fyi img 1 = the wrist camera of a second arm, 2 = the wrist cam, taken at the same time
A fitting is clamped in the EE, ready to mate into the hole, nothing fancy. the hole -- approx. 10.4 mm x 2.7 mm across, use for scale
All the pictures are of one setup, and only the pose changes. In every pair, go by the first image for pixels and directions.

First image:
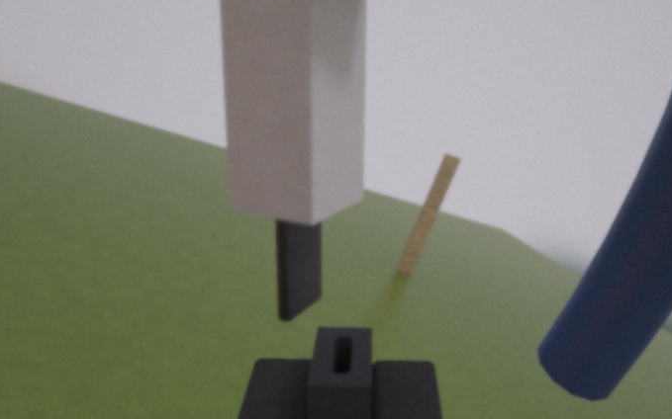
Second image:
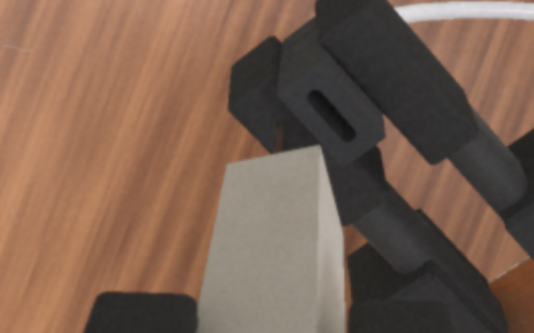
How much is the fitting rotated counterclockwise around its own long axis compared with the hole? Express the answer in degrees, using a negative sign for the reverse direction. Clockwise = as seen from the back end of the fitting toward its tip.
-26.0
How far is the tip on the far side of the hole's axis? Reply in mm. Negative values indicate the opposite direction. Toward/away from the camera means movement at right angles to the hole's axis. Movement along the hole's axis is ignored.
2.8
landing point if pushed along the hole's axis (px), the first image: [301, 345]

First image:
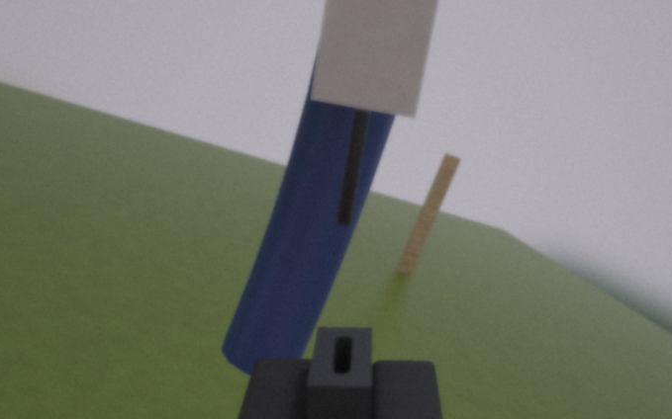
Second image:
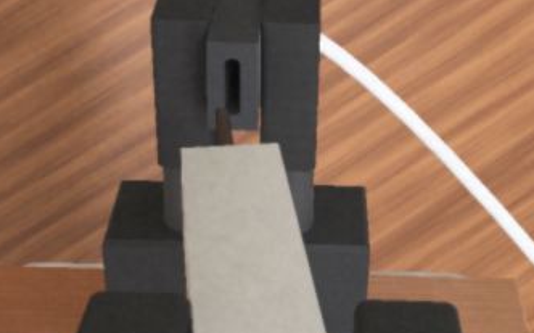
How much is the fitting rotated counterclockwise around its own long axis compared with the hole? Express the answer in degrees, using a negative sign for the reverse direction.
0.2
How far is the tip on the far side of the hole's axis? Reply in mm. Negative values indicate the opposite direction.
2.0
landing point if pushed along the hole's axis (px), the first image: [343, 346]

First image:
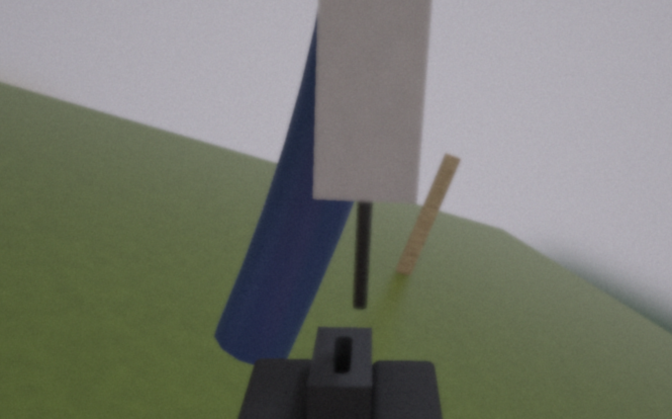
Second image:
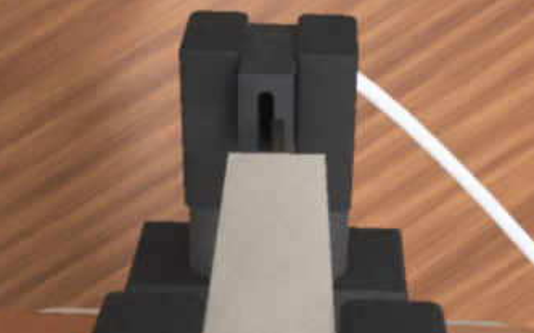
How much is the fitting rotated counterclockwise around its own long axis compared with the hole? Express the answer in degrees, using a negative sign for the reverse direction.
0.0
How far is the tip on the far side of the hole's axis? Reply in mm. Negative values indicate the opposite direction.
0.3
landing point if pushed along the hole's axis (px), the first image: [359, 353]

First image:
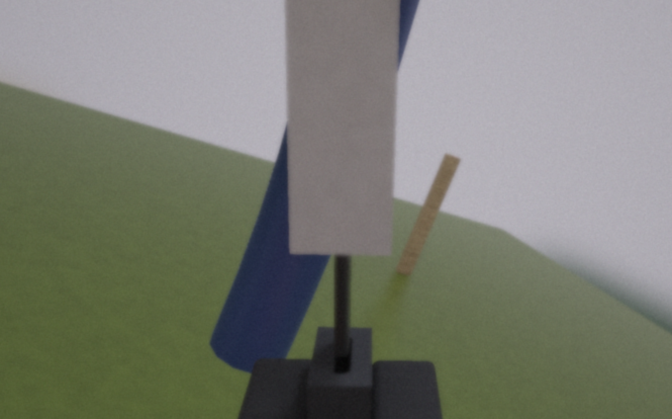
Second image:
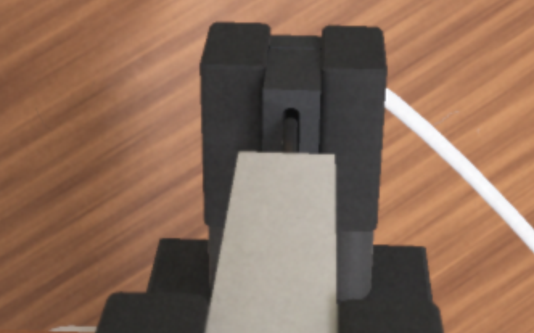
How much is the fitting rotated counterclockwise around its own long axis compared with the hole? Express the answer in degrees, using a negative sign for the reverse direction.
0.0
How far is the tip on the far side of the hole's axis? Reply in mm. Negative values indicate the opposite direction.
0.0
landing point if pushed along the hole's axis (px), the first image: [342, 354]
